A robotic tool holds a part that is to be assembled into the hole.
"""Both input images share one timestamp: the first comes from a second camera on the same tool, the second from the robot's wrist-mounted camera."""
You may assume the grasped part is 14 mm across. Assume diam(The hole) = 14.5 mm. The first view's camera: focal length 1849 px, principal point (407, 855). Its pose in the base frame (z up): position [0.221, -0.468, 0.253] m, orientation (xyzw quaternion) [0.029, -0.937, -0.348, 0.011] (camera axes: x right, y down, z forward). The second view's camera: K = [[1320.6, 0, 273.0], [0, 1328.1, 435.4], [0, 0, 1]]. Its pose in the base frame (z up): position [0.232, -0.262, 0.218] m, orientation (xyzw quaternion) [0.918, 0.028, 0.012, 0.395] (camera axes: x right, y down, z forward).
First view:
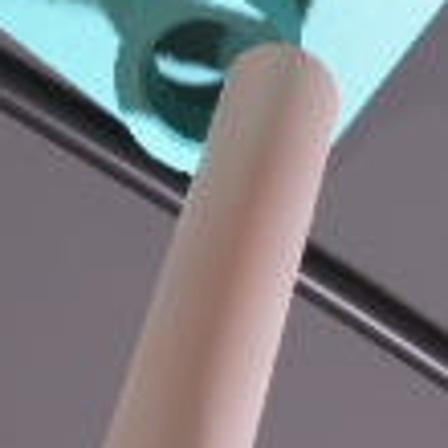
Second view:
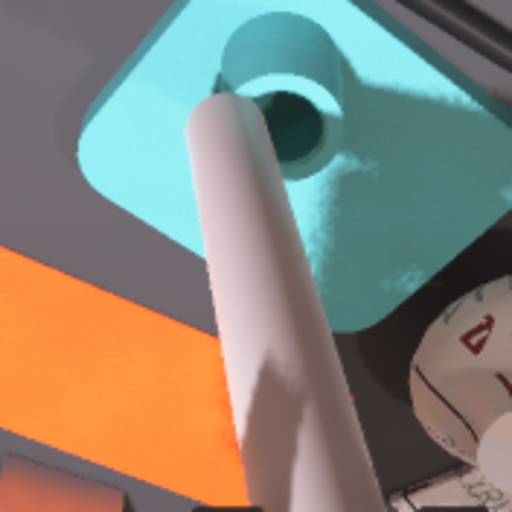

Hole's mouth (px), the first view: (204, 85)
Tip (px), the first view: (282, 97)
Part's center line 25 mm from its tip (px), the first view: (246, 219)
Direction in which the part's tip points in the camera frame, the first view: [0.12, -0.79, 0.60]
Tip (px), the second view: (225, 132)
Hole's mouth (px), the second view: (281, 130)
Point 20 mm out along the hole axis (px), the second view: (281, 201)
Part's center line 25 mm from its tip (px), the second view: (240, 193)
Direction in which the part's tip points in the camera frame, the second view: [-0.12, -0.56, 0.82]
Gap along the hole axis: 2 mm
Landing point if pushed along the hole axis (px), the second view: (226, 126)
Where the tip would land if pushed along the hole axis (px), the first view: (282, 92)
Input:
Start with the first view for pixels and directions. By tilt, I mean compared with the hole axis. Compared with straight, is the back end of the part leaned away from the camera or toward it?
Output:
Away from the camera
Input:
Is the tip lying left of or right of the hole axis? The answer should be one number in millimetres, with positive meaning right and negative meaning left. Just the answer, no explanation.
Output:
9
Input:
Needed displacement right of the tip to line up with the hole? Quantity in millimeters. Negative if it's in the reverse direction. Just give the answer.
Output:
-9
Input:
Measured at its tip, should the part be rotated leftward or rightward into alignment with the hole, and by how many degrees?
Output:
Leftward, 4°
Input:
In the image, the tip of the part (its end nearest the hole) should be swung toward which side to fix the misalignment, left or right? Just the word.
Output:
left
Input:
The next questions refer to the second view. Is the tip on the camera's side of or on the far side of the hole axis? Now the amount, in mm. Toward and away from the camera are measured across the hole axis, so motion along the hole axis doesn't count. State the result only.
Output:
1 mm to the camera's side
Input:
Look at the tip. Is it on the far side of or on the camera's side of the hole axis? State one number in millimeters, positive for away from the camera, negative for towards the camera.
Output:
-1
